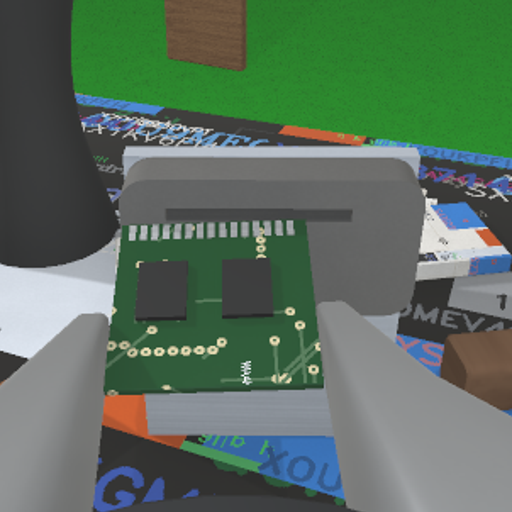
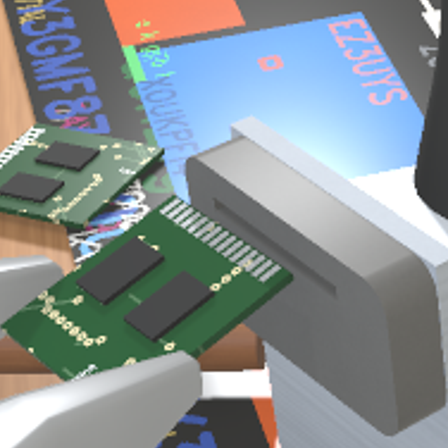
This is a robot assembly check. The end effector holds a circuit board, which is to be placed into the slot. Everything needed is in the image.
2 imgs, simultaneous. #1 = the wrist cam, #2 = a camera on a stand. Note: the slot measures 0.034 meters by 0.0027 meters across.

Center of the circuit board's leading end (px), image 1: (214, 224)
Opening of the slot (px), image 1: (258, 215)
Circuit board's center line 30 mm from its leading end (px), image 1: (213, 365)
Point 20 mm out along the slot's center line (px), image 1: (259, 277)
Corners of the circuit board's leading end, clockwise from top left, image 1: (122, 224), (305, 218), (305, 224), (123, 230)
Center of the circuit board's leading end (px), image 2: (233, 235)
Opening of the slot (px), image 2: (273, 247)
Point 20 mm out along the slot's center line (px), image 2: (160, 299)
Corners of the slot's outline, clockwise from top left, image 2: (213, 196), (335, 286), (337, 300), (215, 210)
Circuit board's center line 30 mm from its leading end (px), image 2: (78, 355)
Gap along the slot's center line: 2.3 mm
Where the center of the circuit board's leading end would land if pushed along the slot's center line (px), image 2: (245, 229)
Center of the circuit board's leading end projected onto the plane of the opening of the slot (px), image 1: (214, 218)
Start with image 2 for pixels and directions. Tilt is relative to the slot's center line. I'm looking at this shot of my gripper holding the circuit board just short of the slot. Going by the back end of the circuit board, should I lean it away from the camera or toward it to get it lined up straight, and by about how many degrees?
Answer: Toward the camera, 8°
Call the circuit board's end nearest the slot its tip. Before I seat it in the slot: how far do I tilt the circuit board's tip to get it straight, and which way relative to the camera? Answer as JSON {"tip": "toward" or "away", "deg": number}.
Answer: {"tip": "away", "deg": 8}
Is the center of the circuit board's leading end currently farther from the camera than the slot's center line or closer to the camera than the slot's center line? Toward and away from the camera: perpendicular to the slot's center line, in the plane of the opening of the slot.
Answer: Farther
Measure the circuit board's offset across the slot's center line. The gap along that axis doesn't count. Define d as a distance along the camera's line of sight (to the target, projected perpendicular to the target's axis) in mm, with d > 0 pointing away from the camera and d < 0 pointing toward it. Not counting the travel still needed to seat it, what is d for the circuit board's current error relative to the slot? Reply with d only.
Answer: 6.7
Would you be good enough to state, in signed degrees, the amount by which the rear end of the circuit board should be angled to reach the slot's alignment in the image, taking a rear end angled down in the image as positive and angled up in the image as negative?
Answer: -13°
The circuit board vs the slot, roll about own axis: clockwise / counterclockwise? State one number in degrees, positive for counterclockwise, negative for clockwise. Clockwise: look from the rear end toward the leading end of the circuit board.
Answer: 1
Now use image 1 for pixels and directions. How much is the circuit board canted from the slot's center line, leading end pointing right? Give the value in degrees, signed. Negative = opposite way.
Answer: -2
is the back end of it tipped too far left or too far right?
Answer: right
